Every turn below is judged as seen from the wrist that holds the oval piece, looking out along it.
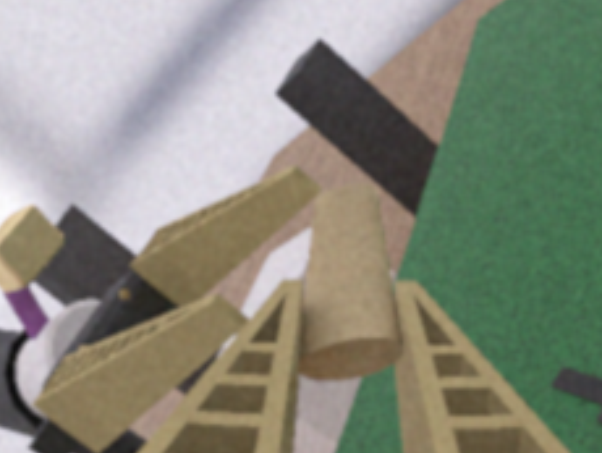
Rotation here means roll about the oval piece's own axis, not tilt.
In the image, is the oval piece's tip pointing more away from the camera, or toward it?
away

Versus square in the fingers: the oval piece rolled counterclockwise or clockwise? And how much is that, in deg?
counterclockwise, 15 degrees
